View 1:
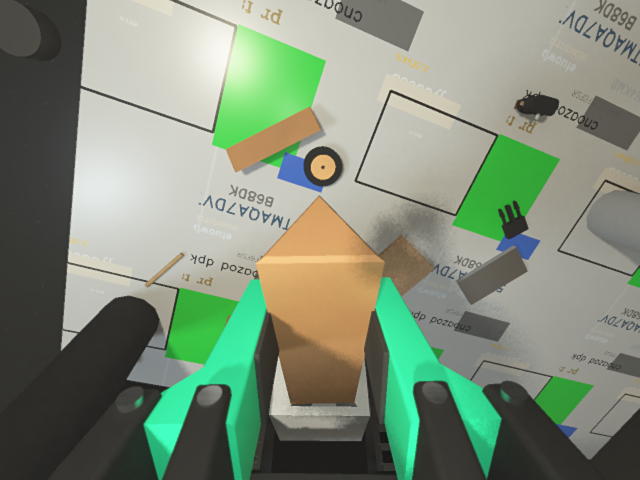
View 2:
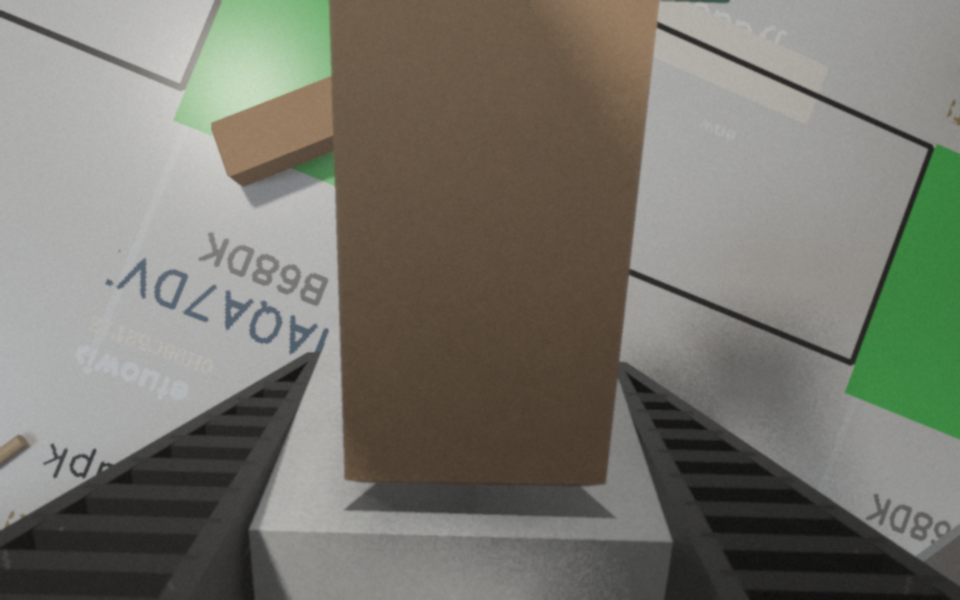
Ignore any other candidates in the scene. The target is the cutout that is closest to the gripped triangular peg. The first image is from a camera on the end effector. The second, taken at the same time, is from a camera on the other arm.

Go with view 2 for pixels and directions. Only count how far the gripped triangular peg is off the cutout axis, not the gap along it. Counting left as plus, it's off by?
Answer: 1 mm

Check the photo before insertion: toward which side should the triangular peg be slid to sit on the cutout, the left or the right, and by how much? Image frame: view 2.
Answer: The right, 1 mm

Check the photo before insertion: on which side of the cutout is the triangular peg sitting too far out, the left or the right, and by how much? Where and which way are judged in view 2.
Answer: The left, 1 mm

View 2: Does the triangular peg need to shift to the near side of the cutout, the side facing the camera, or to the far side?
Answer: far
